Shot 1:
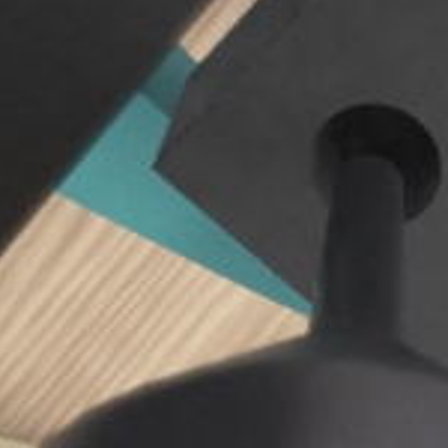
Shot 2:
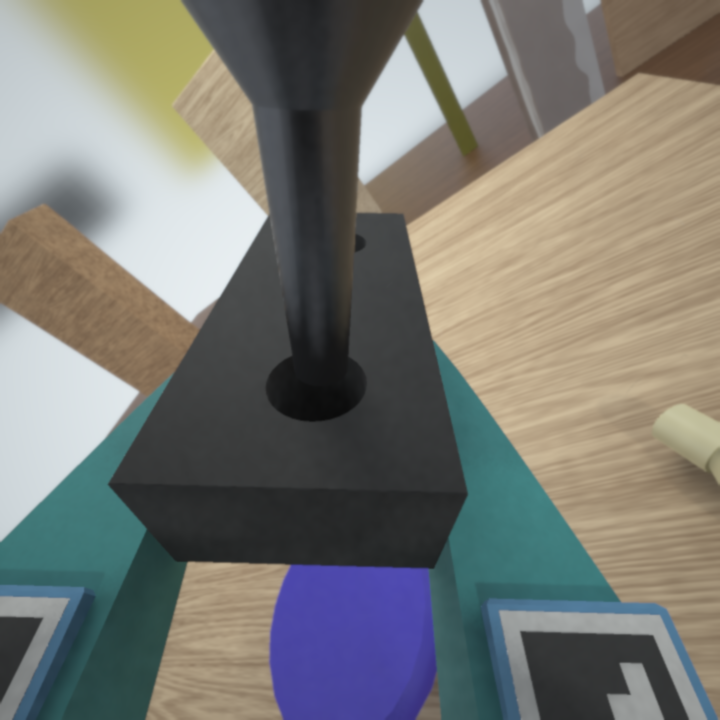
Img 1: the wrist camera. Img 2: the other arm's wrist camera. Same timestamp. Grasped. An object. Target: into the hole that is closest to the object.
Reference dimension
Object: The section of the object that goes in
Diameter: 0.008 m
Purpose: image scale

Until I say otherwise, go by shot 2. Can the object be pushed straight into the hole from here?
Yes. It's lined up and straight, so slide it straight in.
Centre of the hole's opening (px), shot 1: (375, 169)
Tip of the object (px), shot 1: (369, 187)
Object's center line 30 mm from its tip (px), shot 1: (350, 402)
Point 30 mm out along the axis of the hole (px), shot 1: (352, 368)
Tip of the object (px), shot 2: (321, 367)
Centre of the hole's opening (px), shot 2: (316, 381)
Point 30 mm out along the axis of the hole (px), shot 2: (290, 71)
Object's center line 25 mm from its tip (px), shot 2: (308, 116)
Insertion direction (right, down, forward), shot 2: [-0.02, 0.75, 0.66]
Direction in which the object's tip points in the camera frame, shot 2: [-0.03, 0.77, 0.64]
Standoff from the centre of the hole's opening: 2.4 mm
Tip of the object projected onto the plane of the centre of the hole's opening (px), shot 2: (322, 381)
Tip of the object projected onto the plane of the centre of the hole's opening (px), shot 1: (370, 174)
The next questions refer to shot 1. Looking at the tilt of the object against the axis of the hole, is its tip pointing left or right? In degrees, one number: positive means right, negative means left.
-1
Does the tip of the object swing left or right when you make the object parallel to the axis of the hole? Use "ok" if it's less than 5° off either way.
ok
